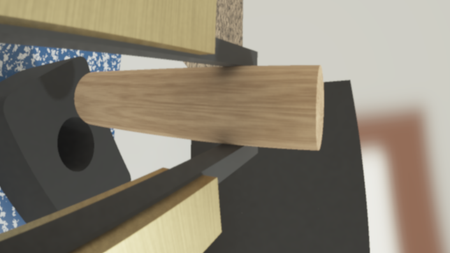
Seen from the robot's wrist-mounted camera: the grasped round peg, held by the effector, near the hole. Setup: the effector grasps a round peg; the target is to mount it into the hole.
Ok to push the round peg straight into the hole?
Not yet. Tilt the round peg's tail end 6.1 degrees toward the top of the picture and 11.8 degrees further from the camera, pivoting on its tip. Move the round peg 26.4 mm toward the bottom of the picture and 9.7 mm further from the camera. Then push it straight in.
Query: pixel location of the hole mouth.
[76, 144]
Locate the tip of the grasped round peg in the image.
[95, 98]
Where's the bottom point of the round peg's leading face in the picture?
[94, 124]
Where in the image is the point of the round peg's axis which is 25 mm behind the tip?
[123, 100]
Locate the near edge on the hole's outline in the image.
[57, 146]
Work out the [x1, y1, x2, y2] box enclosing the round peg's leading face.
[74, 72, 114, 124]
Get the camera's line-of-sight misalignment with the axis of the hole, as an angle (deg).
42.7 degrees
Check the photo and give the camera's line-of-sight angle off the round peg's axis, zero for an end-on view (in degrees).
35.1 degrees
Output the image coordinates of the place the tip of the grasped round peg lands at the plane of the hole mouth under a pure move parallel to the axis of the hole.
[64, 101]
